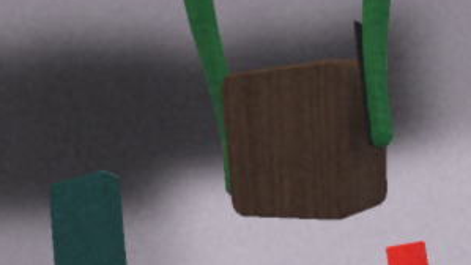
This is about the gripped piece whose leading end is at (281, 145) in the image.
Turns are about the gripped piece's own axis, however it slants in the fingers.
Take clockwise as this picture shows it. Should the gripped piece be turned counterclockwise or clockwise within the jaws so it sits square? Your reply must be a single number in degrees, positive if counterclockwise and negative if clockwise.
15.4
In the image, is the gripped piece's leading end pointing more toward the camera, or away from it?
toward
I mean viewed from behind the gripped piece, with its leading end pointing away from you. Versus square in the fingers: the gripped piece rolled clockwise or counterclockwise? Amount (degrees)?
15.4° counterclockwise
